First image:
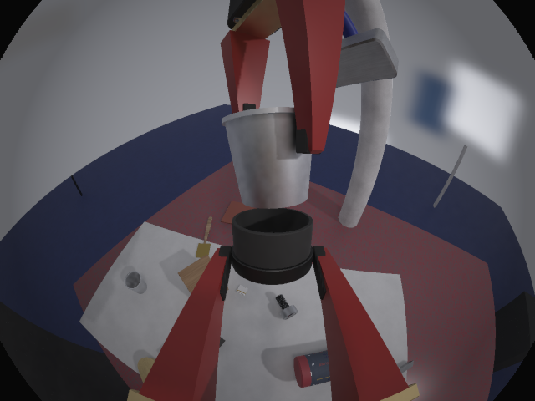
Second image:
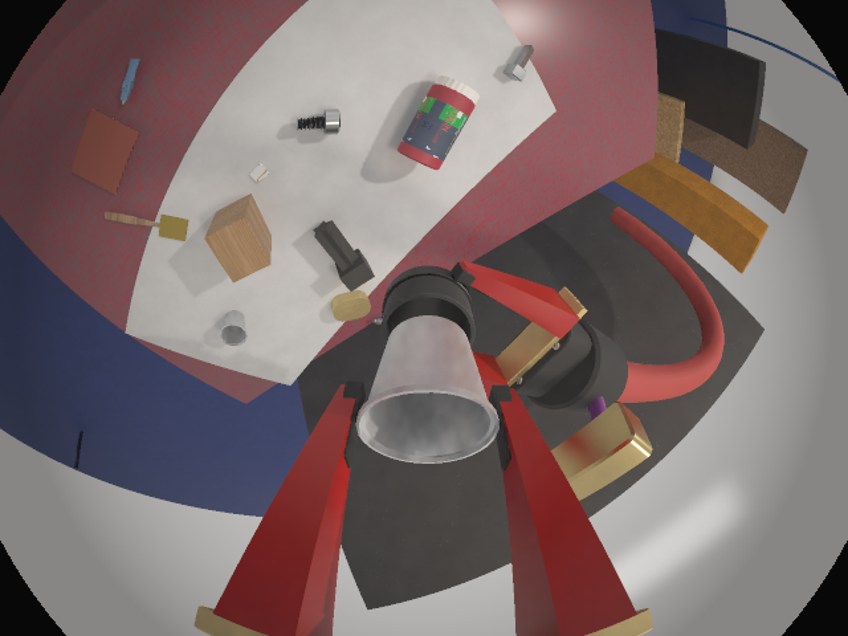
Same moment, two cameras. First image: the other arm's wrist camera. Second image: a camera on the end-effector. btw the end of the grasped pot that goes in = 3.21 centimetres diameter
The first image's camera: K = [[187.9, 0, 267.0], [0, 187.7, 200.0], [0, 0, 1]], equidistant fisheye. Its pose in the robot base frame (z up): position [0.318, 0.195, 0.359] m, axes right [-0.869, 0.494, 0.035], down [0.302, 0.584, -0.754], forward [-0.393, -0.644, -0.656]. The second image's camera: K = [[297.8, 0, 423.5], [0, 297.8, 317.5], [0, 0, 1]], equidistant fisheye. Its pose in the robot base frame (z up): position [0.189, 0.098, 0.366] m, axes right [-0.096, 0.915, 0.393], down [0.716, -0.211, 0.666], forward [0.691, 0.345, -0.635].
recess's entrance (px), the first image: (272, 218)
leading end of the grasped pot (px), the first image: (274, 197)
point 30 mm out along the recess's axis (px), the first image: (272, 157)
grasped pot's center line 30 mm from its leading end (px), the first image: (270, 135)
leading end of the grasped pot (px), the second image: (428, 348)
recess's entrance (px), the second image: (427, 335)
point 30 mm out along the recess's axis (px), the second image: (427, 386)
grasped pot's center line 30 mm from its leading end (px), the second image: (427, 410)
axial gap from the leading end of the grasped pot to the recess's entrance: 1.02 cm
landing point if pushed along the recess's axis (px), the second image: (428, 333)
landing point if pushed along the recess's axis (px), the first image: (274, 217)
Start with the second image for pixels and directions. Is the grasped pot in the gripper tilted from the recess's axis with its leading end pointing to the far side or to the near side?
near side
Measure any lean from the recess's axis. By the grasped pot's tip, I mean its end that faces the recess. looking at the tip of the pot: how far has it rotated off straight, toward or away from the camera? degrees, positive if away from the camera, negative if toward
-5°
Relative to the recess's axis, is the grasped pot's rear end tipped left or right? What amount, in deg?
0°
